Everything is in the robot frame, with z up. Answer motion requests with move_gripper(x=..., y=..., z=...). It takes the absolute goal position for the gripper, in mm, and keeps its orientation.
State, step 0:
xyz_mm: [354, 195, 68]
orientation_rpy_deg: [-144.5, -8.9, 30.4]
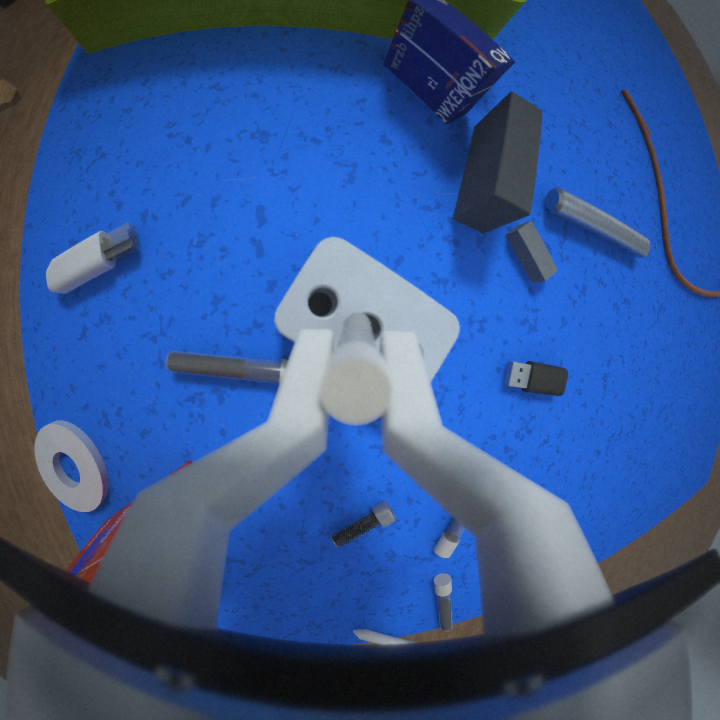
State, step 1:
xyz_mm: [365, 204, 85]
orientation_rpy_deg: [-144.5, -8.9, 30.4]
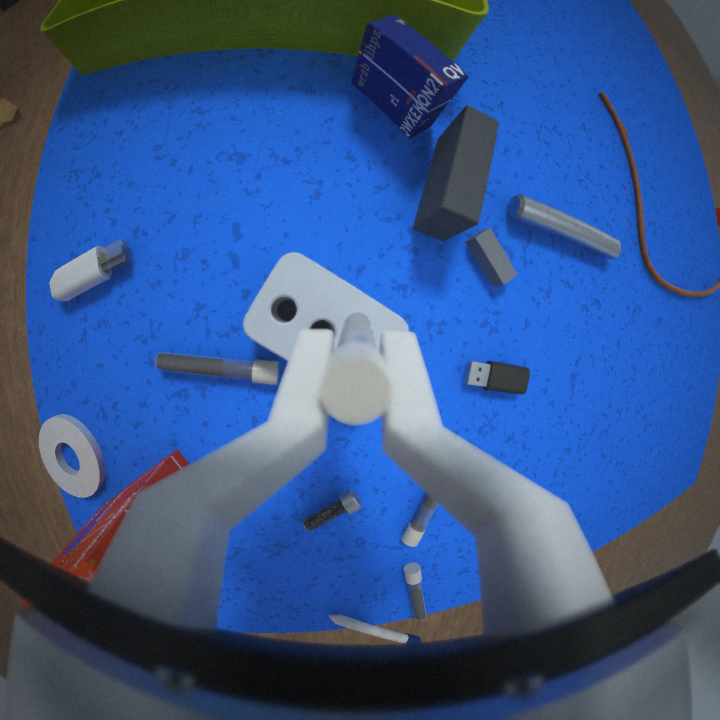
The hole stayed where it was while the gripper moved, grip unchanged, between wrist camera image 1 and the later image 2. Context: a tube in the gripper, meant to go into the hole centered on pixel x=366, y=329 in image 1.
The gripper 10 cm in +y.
move_gripper(x=365, y=304, z=85)
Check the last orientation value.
[-144.5, -8.9, 30.4]
